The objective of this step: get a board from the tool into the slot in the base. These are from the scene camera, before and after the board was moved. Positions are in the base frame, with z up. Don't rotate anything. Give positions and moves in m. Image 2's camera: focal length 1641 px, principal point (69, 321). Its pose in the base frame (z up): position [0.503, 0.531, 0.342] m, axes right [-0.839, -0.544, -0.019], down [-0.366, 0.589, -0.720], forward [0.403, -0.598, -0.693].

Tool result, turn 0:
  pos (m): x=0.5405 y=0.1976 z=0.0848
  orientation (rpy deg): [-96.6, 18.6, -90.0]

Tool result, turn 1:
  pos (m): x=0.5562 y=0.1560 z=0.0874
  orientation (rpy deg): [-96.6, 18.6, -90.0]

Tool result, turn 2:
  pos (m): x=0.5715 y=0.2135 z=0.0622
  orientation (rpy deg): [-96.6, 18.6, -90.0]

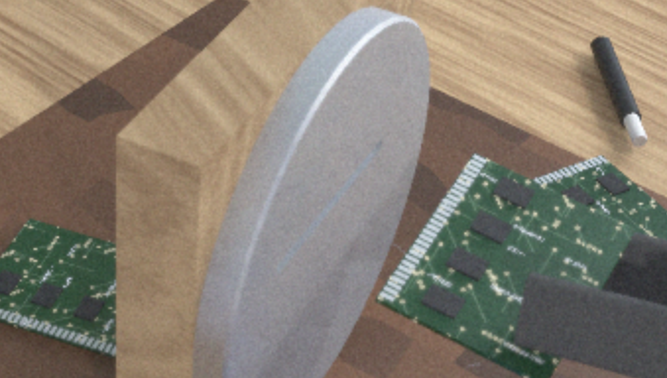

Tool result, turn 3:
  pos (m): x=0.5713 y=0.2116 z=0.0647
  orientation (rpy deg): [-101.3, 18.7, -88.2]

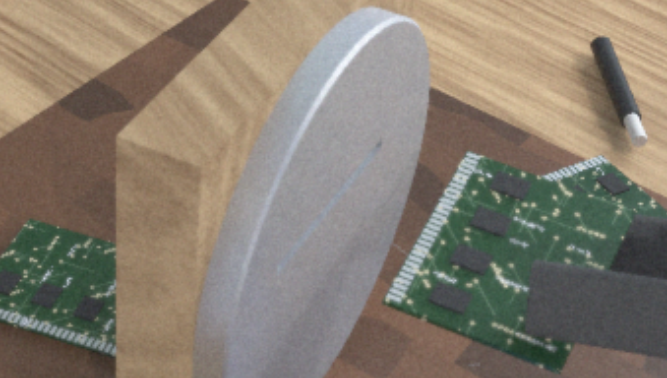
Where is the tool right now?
x=0.5713 y=0.2116 z=0.0647
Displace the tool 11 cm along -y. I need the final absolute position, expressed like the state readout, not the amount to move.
x=0.5713 y=0.1016 z=0.0647
